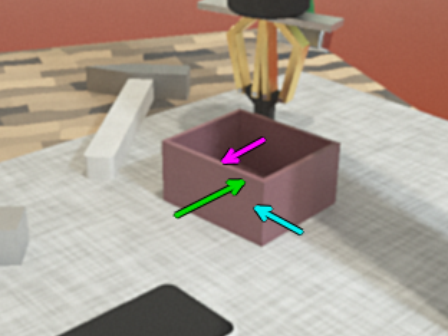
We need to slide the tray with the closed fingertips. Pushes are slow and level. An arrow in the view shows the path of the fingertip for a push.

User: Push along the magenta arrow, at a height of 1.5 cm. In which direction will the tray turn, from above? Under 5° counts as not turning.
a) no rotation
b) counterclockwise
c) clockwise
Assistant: b
